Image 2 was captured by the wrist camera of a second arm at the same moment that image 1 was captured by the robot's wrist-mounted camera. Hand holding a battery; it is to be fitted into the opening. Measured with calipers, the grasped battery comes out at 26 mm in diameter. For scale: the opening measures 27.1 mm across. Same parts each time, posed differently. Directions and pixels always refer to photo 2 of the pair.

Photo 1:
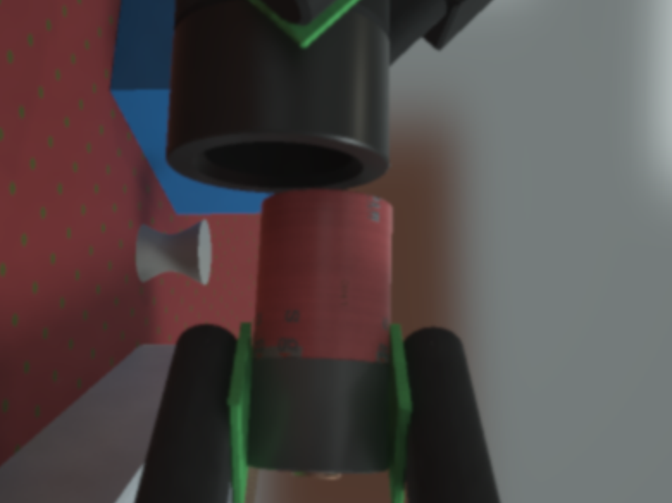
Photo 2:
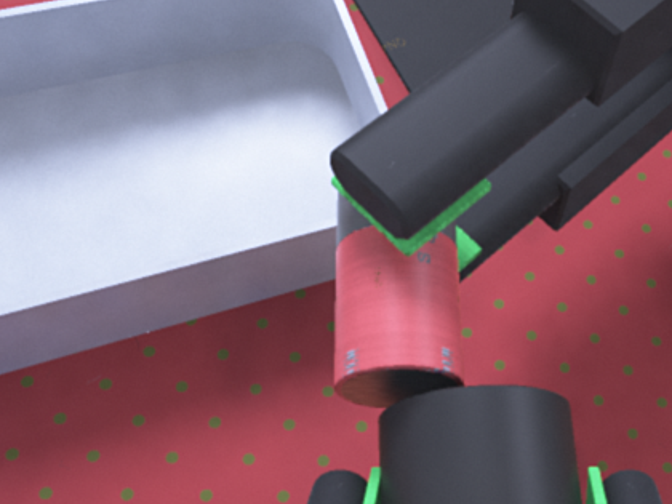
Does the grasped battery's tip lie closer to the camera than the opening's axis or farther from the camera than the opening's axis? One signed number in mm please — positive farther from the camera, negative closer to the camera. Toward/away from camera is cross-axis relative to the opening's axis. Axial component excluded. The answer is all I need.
-10

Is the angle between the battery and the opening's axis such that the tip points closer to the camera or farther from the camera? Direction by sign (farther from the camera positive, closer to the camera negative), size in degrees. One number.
-1

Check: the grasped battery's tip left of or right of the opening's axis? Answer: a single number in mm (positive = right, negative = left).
-15

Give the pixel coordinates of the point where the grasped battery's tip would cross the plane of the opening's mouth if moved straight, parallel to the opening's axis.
(400, 405)

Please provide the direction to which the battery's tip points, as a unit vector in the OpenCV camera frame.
[0.07, 0.92, -0.39]

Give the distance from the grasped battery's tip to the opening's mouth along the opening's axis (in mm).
3 mm

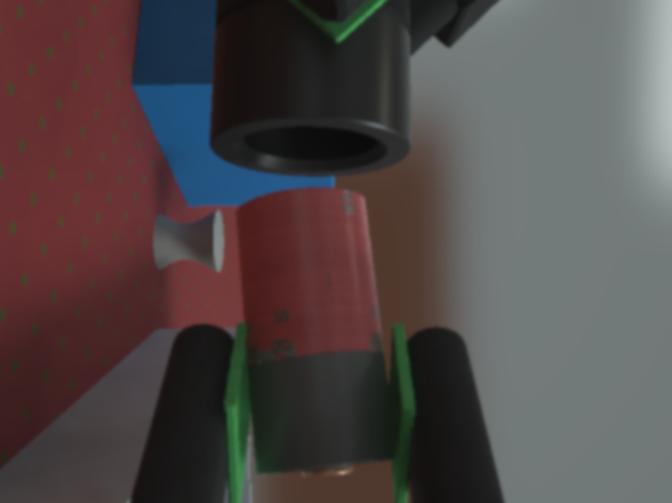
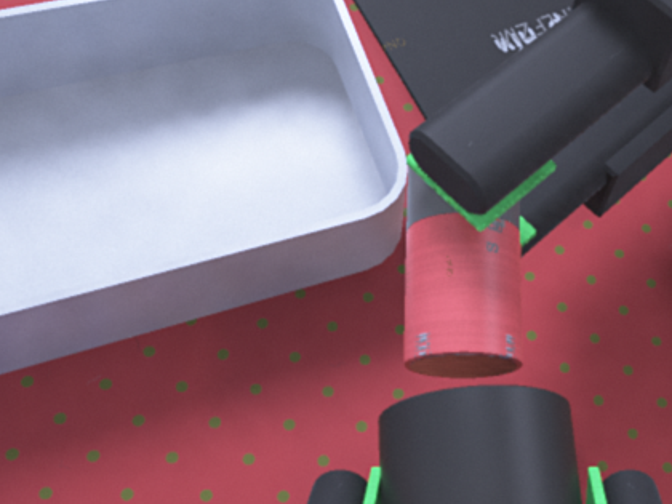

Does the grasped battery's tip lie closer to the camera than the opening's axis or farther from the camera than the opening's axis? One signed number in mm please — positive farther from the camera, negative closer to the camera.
2

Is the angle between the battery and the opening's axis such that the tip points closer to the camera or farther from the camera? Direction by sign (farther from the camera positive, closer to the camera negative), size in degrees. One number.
7

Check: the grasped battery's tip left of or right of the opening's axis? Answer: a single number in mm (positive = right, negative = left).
-2

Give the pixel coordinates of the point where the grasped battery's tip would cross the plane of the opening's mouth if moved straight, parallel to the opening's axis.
(466, 417)

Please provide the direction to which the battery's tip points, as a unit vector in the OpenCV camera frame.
[0.01, 0.97, -0.26]

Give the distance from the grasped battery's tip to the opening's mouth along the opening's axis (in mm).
11 mm
